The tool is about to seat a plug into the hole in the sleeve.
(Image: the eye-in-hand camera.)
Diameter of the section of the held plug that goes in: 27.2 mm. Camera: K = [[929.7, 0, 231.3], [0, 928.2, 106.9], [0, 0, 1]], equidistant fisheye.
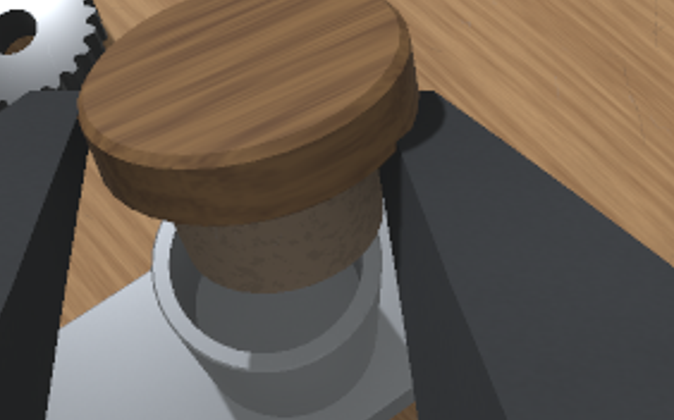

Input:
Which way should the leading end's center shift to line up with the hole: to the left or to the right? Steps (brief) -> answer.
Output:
Leading end at [283, 221], hole at [265, 258]
Gap along the axis ≈ 16.4 mm
Pushed straight in, it lands at [292, 261]
Its miss has a component of 25.5 px to the right
Scale that way ≈ 7.04 px/mm
Offset = 25.5 / 7.04 = 3.6 mm
Final answer: Left

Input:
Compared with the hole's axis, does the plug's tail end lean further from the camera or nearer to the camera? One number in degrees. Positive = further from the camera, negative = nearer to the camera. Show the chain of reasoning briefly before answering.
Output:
Leading end at [283, 221]
20 mm back along its center line: [247, 89]
If it were straight, that would be at [269, 154]
The difference has a component of 79.1 px further from the camera
At about 8.09 px/mm, that's 79.1 / 8.09 = 9.8 mm
Its tail end leans asin(9.8 / 20) = 29° that way, so its leading end points nearer to the camera
Final answer: +29

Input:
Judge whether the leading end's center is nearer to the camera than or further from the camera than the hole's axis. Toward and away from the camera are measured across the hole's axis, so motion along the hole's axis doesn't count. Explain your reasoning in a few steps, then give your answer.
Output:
Leading end at [283, 221], hole at [265, 258]
Gap along the axis ≈ 16.4 mm
Pushed straight in, it lands at [292, 261]
Its miss has a component of 10.5 px nearer to the camera
Scale that way ≈ 6.62 px/mm
Offset = 10.5 / 6.62 = 1.6 mm
Final answer: Nearer
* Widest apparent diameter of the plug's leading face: 200 px
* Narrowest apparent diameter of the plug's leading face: 127 px
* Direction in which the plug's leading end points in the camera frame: [0.24, 0.81, 0.53]
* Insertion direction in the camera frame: [0.13, 0.46, 0.88]
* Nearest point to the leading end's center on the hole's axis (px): [252, 217]
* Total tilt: 29°
